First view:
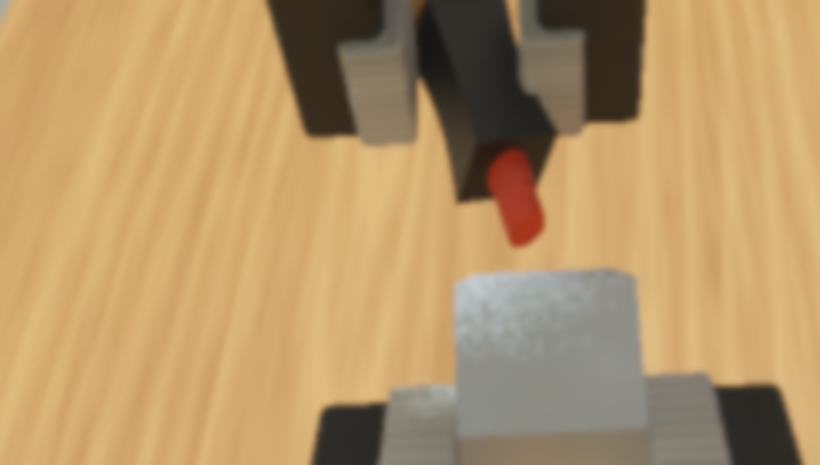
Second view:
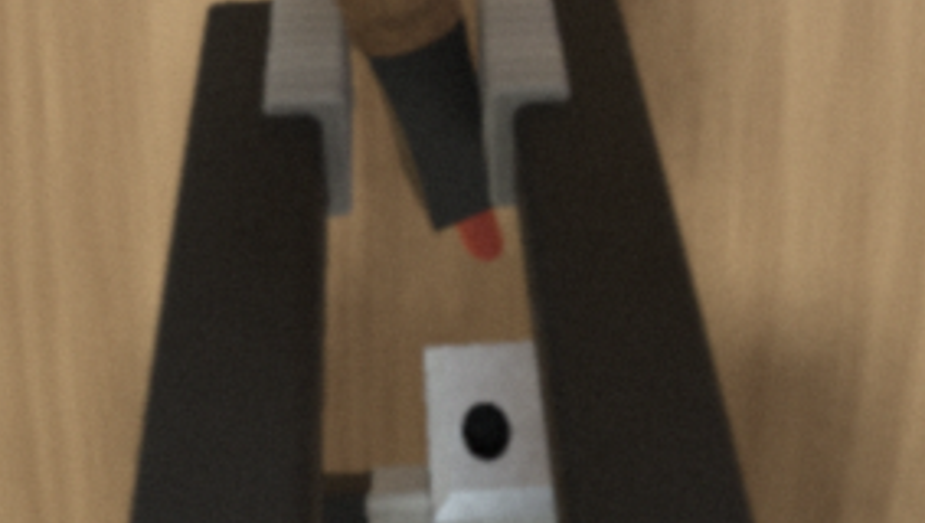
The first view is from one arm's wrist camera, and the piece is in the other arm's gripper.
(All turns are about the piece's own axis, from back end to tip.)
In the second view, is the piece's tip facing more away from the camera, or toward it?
away
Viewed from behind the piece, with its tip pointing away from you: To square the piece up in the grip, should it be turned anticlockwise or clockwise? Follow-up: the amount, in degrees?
clockwise, 15°
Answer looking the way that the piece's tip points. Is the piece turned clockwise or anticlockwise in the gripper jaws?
anticlockwise
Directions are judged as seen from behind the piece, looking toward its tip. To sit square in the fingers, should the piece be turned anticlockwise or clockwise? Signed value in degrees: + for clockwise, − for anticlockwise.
15
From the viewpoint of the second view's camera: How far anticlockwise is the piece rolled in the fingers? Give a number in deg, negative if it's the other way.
15
